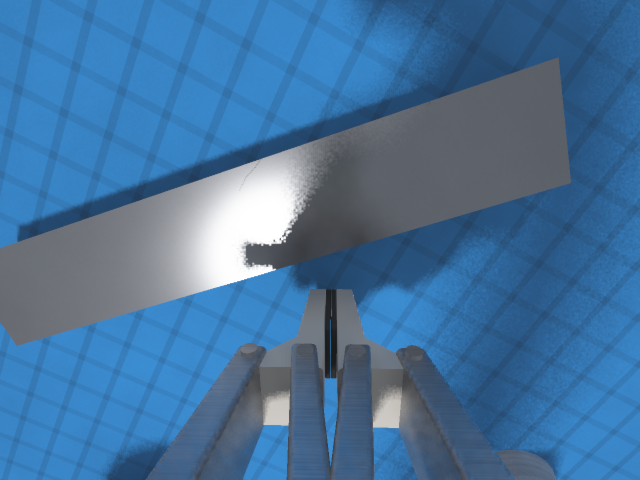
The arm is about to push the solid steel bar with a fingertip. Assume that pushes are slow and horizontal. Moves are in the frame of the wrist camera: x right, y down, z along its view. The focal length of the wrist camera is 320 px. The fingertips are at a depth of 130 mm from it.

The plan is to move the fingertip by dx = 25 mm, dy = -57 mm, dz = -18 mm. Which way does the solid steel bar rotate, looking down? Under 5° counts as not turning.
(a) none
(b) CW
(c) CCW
c
